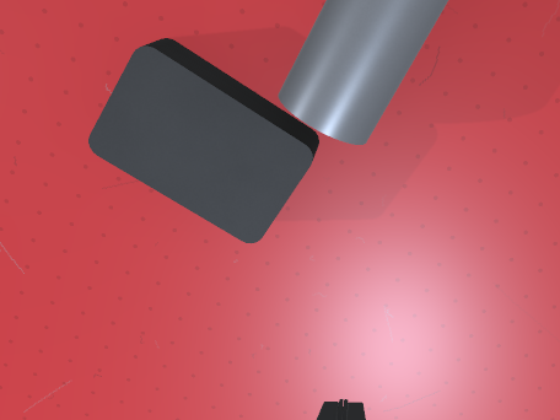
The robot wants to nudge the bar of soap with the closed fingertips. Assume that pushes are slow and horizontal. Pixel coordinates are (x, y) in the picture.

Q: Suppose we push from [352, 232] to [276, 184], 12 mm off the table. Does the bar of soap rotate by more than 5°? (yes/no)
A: no
